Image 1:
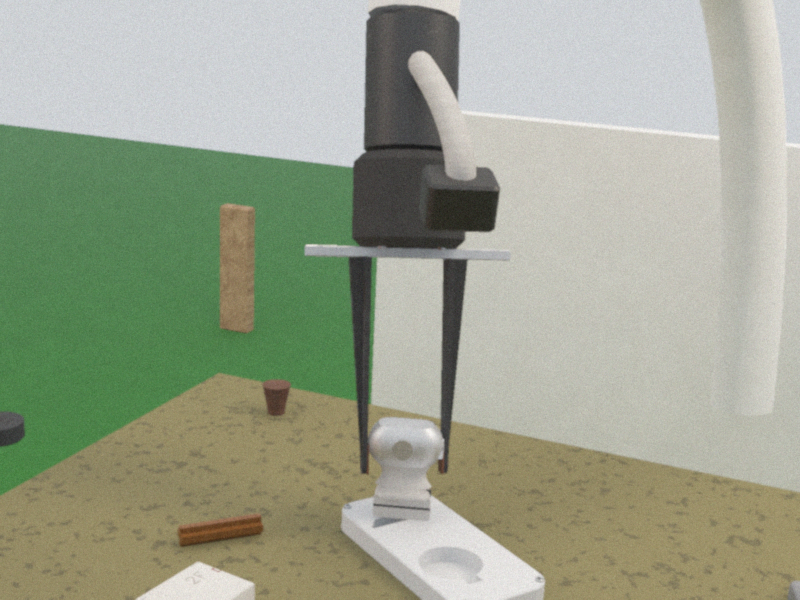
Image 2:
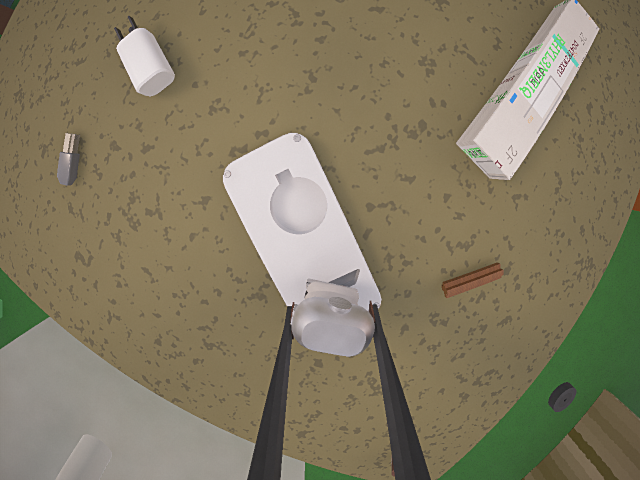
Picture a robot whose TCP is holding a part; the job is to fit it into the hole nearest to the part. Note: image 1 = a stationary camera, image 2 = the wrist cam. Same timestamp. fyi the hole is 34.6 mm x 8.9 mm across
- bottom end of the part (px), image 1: (401, 516)
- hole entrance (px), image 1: (394, 518)
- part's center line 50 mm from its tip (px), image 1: (405, 433)
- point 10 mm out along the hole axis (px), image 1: (395, 503)
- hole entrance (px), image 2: (337, 285)
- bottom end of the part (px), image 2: (331, 288)
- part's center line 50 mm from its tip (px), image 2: (333, 332)
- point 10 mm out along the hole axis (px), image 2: (338, 291)
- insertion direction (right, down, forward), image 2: [-0.02, -0.21, 0.98]
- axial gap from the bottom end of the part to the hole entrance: 0.05 cm
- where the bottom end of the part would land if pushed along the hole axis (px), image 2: (331, 288)
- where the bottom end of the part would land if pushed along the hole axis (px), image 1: (401, 517)

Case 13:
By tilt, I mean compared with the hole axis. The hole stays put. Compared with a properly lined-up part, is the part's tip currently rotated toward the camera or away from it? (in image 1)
The tip is rotated 5° toward the camera.

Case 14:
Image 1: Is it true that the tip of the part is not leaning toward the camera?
No

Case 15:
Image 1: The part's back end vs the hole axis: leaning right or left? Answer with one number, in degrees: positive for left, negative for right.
0

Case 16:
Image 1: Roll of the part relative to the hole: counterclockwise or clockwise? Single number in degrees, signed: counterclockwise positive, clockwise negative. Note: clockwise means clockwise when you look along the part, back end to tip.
-39

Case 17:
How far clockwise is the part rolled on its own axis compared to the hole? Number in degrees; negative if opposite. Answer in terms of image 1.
39

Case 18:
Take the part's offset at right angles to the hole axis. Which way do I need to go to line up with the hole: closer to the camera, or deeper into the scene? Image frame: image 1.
Closer to the camera.

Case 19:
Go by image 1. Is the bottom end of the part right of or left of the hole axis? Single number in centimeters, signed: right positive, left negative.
0.38

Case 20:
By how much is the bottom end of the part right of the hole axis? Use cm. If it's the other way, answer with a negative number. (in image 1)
0.38
